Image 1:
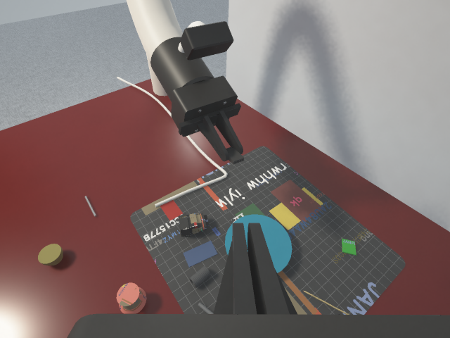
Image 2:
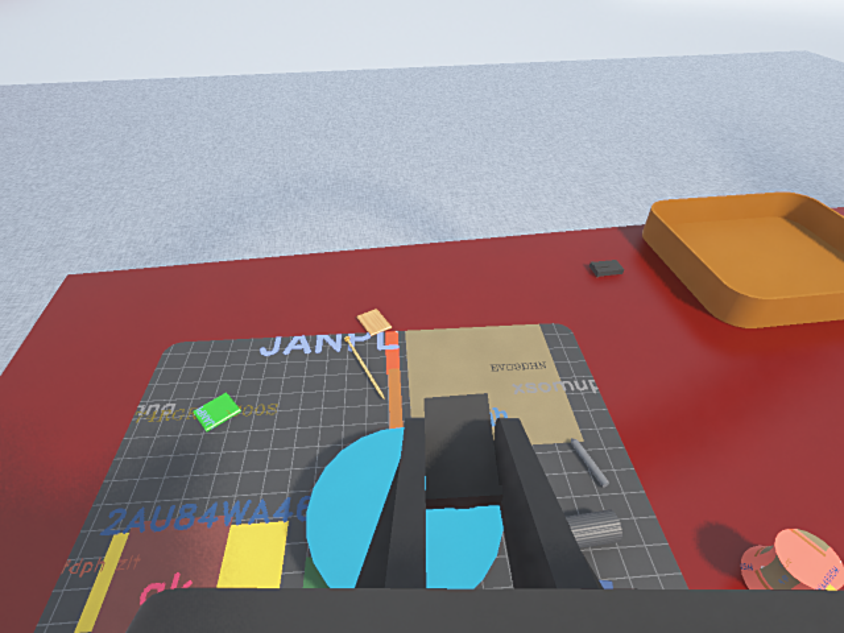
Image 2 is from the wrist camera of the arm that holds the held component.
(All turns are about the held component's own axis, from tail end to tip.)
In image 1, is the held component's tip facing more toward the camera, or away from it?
toward

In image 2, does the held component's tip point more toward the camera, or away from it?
away

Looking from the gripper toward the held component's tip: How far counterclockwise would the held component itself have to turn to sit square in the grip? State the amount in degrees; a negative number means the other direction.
-6.8

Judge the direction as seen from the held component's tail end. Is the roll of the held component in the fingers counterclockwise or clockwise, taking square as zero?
counterclockwise

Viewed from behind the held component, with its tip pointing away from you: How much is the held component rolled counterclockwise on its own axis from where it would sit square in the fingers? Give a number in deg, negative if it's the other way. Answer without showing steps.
6.8
